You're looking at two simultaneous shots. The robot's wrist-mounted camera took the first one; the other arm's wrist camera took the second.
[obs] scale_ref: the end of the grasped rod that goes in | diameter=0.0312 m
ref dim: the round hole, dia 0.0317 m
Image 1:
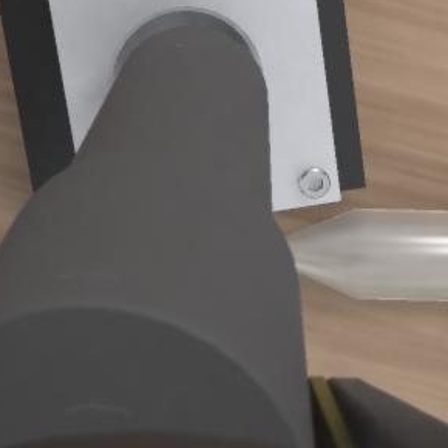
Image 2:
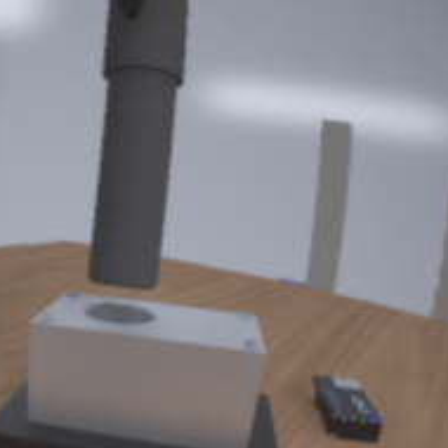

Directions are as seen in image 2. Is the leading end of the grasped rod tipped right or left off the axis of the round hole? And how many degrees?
Left, 3°
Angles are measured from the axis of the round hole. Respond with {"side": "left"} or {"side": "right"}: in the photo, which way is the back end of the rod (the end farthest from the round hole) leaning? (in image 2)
{"side": "right"}
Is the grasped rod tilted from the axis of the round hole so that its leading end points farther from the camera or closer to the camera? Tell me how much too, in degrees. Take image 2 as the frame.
Closer, 9°
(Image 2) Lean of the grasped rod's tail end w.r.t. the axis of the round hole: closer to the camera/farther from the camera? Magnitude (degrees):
Farther, 9°
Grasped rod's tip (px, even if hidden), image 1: (191, 98)
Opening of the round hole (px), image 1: (185, 83)
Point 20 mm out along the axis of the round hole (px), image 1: (194, 107)
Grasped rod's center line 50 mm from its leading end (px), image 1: (173, 177)
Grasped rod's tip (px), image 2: (121, 285)
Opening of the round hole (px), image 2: (119, 312)
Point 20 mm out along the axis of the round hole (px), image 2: (123, 269)
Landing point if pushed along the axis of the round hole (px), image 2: (119, 312)
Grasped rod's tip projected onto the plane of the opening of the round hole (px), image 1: (185, 83)
